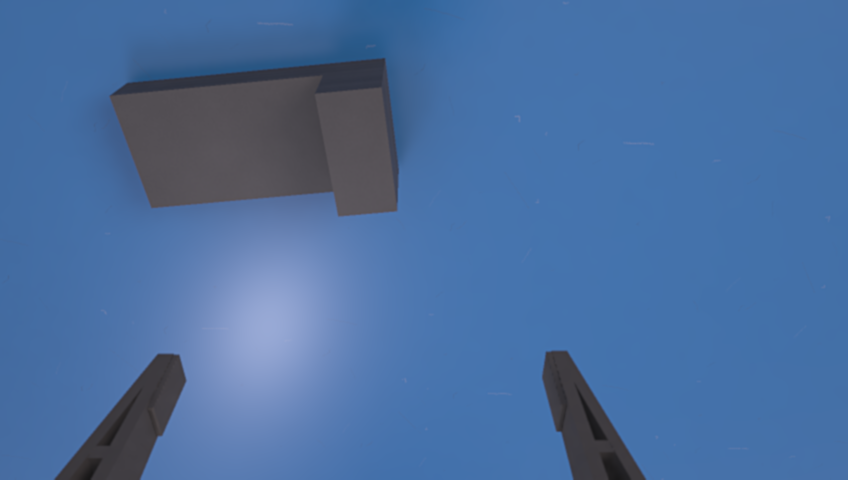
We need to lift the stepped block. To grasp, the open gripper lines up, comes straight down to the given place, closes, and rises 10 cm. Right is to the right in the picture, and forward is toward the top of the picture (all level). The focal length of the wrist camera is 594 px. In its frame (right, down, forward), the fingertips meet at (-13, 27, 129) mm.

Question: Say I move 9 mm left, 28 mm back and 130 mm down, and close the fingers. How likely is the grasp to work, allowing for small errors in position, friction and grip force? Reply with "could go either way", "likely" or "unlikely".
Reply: could go either way
